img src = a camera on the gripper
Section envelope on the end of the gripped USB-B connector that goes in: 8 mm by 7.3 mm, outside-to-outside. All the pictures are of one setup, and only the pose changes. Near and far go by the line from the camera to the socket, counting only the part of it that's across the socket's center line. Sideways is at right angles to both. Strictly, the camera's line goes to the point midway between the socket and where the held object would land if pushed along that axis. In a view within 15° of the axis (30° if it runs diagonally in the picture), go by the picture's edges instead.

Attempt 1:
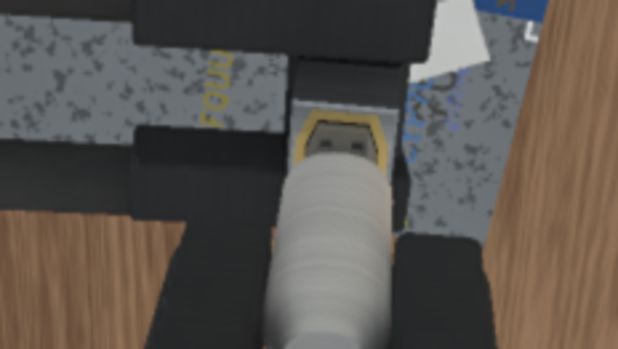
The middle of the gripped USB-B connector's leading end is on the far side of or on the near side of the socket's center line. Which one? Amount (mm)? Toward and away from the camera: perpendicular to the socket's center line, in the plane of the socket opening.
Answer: 0.0 mm

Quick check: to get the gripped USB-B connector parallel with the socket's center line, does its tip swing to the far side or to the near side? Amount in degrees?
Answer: 0.0 degrees

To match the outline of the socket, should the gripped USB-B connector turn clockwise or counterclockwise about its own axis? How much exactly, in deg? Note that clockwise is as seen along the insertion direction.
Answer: 0.0 degrees
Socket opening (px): (341, 152)
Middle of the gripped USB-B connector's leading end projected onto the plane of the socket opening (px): (341, 152)
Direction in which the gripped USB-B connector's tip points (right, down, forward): [0.04, -0.53, 0.84]

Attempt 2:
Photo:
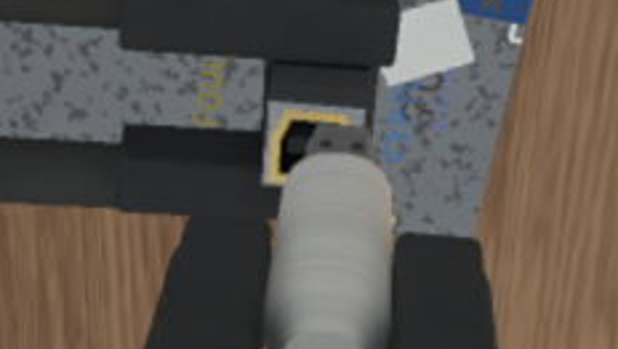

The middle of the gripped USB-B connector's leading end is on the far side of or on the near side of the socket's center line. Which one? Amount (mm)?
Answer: Near side, 5.3 mm

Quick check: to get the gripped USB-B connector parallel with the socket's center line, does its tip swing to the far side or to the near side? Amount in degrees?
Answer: 0.0 degrees

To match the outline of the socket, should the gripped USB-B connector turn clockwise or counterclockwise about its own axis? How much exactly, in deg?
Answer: 0.0 degrees
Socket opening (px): (312, 149)
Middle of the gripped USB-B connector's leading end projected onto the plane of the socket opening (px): (344, 113)
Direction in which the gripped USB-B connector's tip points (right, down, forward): [0.04, -0.53, 0.84]

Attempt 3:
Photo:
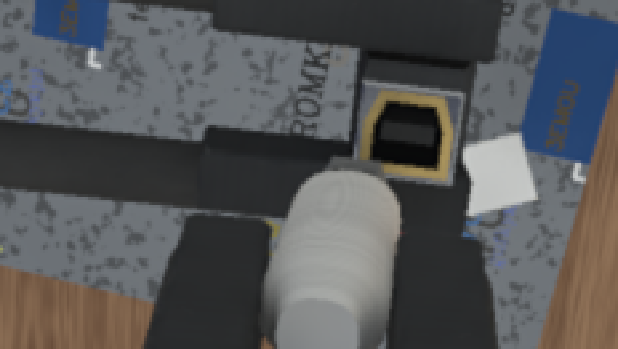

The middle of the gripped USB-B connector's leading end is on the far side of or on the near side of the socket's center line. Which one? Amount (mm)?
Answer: Far side, 6.1 mm

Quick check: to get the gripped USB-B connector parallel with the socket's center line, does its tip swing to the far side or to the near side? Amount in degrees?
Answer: 0.0 degrees

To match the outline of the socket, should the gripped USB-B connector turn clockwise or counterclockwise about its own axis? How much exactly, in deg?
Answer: Clockwise, 1.2 degrees
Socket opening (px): (407, 134)
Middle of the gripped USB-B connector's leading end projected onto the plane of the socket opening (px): (357, 175)
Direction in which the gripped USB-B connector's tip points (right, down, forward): [0.08, -0.39, 0.92]

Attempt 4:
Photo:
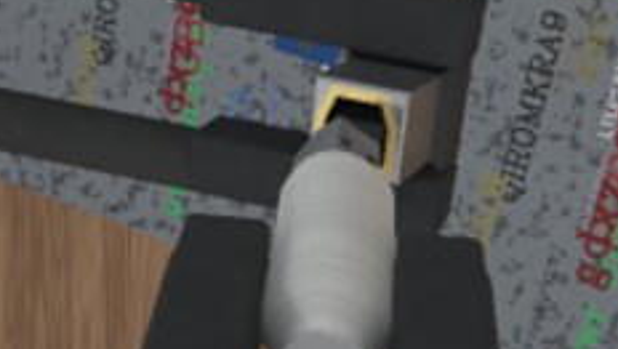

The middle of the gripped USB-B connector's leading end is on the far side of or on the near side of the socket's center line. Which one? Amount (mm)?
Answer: Near side, 1.1 mm

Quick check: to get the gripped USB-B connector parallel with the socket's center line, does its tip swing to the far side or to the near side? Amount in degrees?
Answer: Near side, 9.7 degrees

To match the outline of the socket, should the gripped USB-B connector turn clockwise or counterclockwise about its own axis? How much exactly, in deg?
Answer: Counterclockwise, 31.7 degrees
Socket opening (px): (355, 130)
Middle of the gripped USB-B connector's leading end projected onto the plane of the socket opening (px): (368, 136)
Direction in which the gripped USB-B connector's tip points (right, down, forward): [0.04, -0.53, 0.84]
